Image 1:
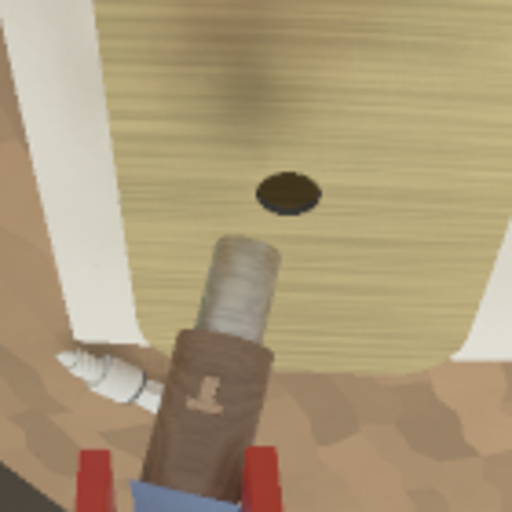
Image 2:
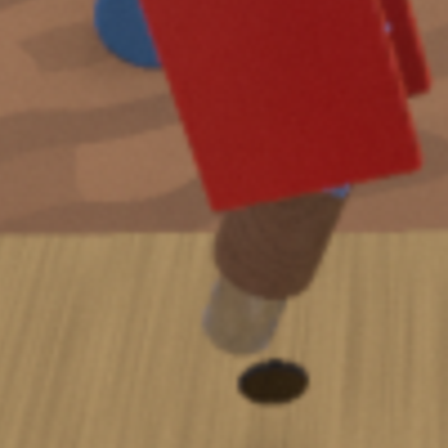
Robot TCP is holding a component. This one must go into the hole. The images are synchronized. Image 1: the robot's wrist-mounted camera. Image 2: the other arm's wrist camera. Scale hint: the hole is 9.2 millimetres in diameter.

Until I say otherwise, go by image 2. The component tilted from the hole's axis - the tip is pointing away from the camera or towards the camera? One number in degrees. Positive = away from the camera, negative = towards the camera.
13
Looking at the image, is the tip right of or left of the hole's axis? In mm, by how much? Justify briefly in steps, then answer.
Tip at (236, 328), hole at (273, 382)
Gap along the axis ≈ 12.4 mm
Pushed straight in, it lands at (243, 407)
Its miss has a component of 31.4 px left
Scale that way ≈ 8.03 px/mm
Offset = 31.4 / 8.03 = 3.9 mm
Answer: 3.9 mm left
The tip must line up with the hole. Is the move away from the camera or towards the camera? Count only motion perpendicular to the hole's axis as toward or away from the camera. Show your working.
Image 2: tip at (236, 328), hole at (273, 382)
Image 1: tip at (249, 248), hole at (288, 194)
Let g be the gap along the axis, d the offset away from image 2's camera, and s the offset to the right in image 2
s ≈ -3.9 mm
In image 2 it looks 6.7 mm out along the axis: 0.77 g + 0.64 d + 0.01 s = 6.7
In image 1 it looks -4.8 mm across the axis (right is positive): 0.99 d + 0.11 s = -4.8
Solving: g = 12.4 mm, d = -4.4 mm
Answer: Away
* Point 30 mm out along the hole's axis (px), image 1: (282, 382)
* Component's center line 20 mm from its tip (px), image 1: (212, 399)
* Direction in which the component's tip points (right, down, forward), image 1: [0.25, -0.91, 0.33]
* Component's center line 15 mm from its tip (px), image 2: (268, 246)
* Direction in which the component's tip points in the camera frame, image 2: [-0.27, 0.66, 0.70]
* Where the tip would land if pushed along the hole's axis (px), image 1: (253, 177)
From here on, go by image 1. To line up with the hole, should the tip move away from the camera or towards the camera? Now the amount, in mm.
3.3 mm away
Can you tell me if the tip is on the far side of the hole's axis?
No
